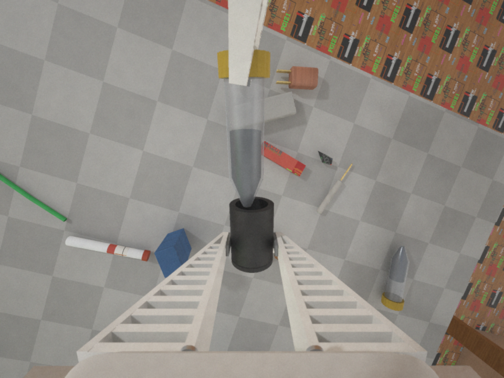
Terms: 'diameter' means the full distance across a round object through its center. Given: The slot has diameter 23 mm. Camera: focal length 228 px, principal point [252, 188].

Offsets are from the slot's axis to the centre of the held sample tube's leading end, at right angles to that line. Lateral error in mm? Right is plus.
-3.2 mm

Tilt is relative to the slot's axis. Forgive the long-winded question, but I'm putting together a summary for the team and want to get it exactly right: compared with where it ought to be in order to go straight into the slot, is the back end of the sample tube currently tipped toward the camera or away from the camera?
Toward

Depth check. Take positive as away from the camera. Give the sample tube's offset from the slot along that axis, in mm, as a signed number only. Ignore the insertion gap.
-4.1

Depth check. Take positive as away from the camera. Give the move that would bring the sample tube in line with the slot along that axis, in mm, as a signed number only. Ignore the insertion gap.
+4.1

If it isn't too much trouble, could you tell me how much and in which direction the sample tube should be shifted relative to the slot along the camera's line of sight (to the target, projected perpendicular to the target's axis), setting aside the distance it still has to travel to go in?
4.1 mm away from the camera
